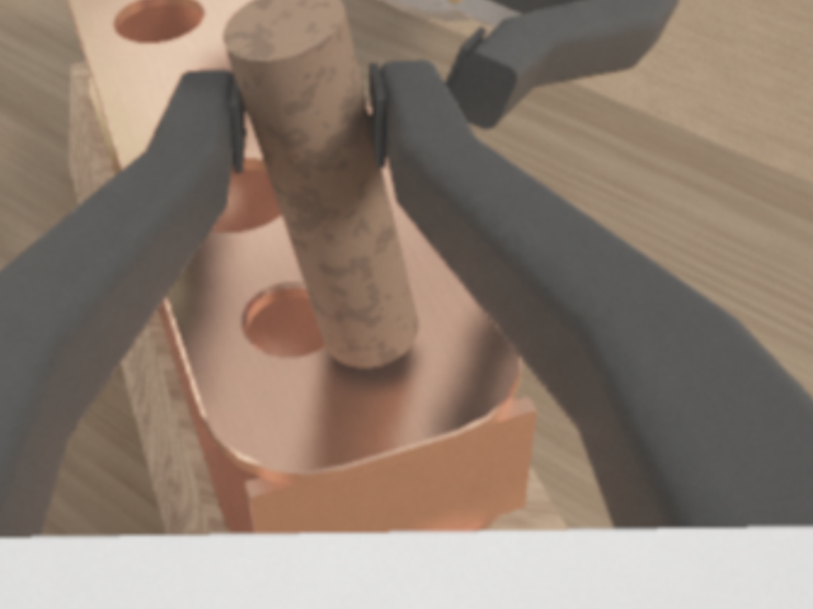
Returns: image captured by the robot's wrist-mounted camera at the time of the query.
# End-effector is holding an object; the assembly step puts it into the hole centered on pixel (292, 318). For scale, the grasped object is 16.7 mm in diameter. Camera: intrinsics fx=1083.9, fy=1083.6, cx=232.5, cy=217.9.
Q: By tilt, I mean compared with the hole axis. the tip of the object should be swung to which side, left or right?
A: left

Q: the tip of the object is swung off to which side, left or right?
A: right

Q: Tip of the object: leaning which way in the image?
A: Right

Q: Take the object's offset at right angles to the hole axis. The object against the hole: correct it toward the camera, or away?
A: away

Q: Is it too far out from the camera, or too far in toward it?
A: Too far in toward the camera, 6.6 mm.

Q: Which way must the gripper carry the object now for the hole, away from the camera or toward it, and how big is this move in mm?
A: Away from the camera, 6.6 mm.

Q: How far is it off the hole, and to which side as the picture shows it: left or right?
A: 13.5 mm to the right

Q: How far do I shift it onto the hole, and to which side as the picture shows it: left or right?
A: 13.5 mm to the left

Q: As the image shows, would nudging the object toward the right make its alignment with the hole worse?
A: Yes
